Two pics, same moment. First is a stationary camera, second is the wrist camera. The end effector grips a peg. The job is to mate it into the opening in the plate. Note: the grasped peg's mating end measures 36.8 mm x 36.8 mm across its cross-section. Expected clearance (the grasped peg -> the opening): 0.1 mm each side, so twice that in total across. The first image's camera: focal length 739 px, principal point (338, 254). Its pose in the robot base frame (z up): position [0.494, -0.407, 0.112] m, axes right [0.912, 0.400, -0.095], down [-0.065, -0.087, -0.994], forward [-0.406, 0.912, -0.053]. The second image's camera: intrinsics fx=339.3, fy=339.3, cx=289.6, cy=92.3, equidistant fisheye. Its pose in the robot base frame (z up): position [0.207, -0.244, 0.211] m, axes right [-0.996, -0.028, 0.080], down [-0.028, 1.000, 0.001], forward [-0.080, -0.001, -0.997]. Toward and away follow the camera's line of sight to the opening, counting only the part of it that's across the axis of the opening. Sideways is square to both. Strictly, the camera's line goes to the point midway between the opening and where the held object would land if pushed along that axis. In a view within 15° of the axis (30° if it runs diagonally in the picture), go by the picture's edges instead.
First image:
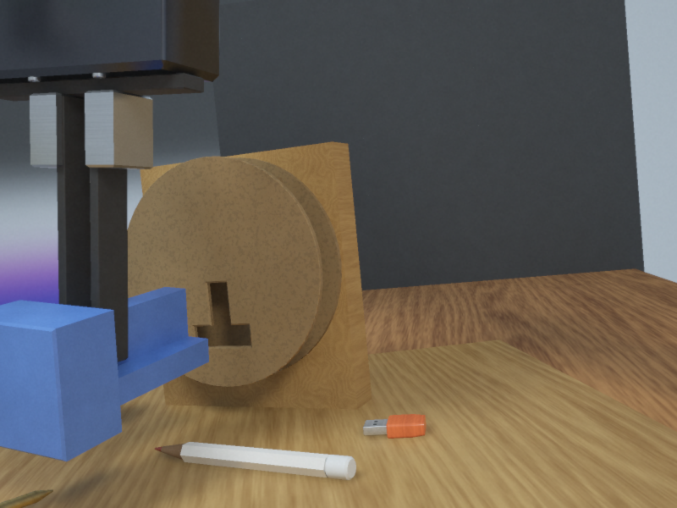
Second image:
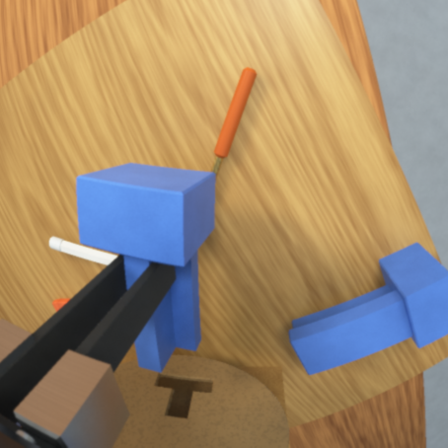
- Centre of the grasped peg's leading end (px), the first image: (178, 322)
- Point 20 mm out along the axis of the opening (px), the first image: (199, 321)
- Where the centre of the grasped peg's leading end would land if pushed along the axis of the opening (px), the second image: (173, 398)
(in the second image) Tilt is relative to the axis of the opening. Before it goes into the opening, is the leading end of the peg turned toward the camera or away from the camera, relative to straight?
toward
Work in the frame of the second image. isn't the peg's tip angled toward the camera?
yes
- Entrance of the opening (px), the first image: (219, 315)
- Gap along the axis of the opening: 45.2 mm
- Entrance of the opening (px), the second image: (181, 395)
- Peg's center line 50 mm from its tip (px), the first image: (110, 348)
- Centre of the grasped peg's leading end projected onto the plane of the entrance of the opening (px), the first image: (226, 308)
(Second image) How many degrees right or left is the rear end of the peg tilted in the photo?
3° right.
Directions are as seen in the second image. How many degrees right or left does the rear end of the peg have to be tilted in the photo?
3° left.
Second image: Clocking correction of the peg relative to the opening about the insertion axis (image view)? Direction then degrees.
CCW 7 deg
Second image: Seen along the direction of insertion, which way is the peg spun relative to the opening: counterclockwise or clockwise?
It's spun clockwise.
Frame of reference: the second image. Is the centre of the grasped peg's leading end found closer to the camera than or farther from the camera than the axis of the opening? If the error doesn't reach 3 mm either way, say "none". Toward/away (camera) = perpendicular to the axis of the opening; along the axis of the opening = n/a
none
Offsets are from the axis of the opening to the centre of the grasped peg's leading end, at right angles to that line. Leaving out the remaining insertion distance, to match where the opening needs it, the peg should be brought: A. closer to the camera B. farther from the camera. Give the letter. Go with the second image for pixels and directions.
B
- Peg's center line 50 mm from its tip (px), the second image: (154, 279)
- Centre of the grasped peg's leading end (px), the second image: (162, 352)
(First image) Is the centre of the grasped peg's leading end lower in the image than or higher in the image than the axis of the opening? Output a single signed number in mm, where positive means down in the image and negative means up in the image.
-2.3
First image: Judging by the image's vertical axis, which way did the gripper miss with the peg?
Up
